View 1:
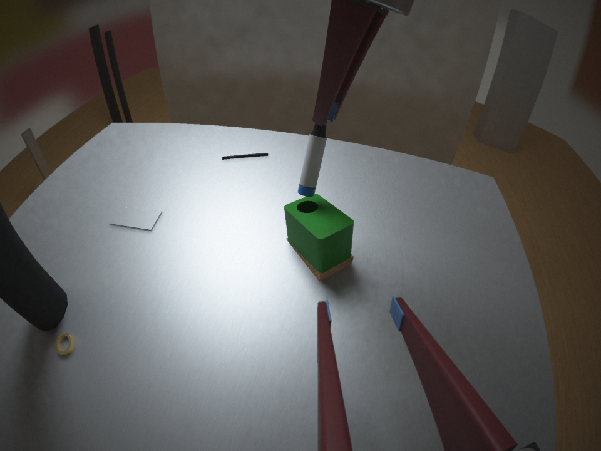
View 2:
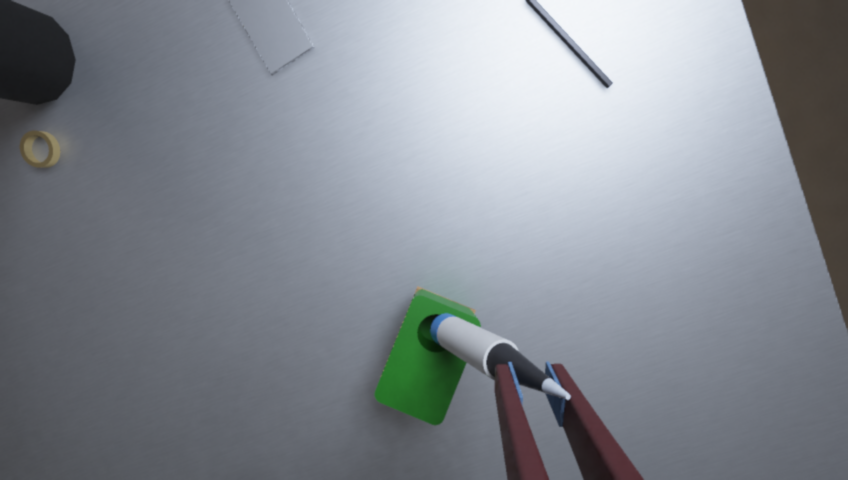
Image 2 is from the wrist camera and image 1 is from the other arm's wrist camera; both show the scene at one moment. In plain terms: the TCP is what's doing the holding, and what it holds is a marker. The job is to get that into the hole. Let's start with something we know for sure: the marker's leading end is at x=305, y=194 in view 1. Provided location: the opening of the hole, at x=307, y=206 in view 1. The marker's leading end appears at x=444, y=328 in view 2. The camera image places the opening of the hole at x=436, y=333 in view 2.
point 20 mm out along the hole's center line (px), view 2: x=436, y=339

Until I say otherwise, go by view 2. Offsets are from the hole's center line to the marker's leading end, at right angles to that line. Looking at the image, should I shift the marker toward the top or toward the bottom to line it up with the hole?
Shift it toward the bottom of the image.

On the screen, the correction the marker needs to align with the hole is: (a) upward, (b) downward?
(b) downward
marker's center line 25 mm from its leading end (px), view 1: x=310, y=171

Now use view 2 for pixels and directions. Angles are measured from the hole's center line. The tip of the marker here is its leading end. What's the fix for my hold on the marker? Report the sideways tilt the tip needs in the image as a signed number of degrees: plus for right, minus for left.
21.6°
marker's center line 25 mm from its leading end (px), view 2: x=463, y=339
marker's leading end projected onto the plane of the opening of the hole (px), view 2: x=444, y=325
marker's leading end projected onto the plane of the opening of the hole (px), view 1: x=306, y=203
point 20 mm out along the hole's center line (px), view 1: x=306, y=190

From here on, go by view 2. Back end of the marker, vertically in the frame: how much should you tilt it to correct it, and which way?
3.0°, up

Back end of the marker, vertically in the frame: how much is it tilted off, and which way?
3.0°, down
